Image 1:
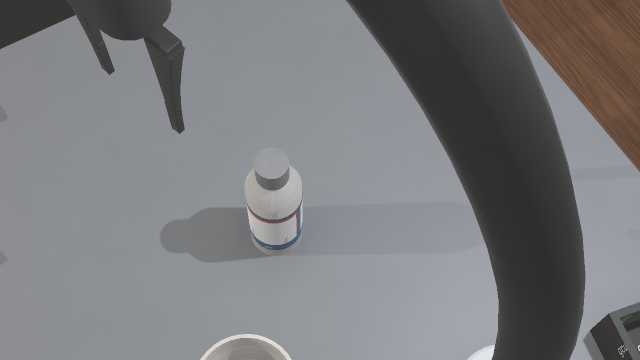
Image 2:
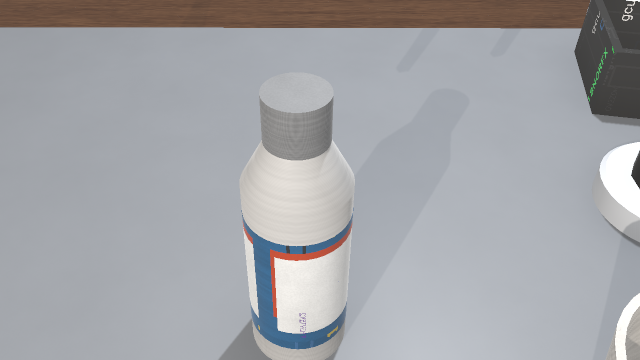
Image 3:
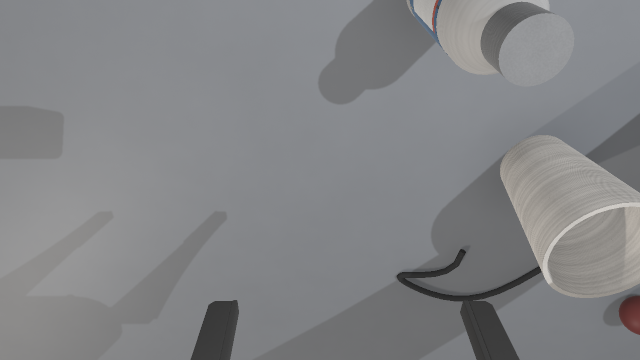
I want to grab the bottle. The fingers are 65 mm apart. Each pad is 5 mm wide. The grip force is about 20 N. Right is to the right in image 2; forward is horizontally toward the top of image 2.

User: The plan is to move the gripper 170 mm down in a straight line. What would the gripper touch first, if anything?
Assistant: Nothing
